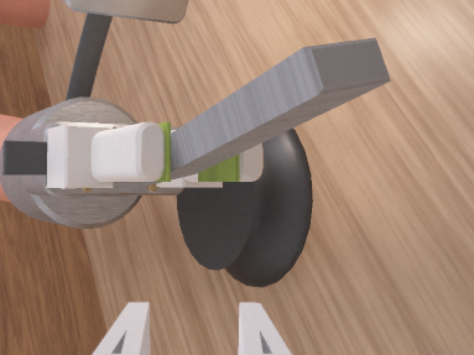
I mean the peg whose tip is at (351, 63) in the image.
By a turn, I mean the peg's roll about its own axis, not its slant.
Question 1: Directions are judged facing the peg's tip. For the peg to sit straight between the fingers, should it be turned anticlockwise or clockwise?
Clockwise

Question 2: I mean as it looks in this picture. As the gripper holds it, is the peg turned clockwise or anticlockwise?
Anticlockwise

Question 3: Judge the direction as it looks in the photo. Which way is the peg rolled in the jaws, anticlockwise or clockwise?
Anticlockwise
